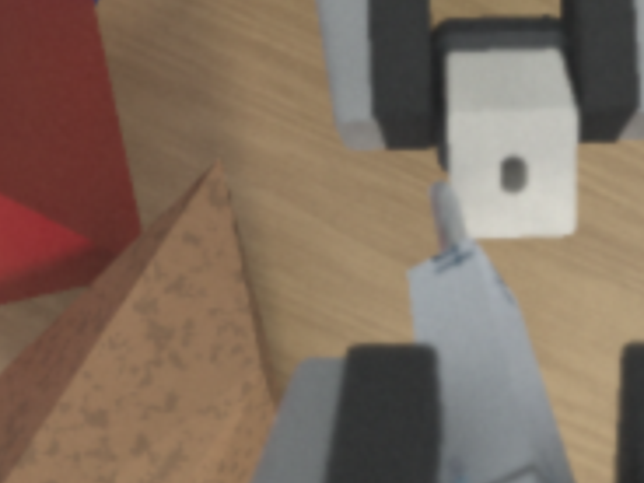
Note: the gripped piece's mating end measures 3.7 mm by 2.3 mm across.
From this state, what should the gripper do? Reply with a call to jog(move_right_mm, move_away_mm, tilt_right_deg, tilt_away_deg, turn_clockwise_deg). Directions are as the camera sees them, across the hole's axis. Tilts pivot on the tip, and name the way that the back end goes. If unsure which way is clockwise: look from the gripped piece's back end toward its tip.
jog(6.9, -1.3, -6, -6, 27)
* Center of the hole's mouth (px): (513, 175)
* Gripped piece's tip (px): (443, 195)
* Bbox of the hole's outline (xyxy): [499, 156, 527, 194]
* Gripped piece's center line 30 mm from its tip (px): (489, 404)
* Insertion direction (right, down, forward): [-0.07, -0.53, 0.85]
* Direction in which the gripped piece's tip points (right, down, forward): [-0.18, -0.60, 0.78]
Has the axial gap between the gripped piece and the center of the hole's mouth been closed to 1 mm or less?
Yes
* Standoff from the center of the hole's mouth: 0 mm
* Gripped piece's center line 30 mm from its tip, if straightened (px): (447, 377)
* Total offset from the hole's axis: 7 mm
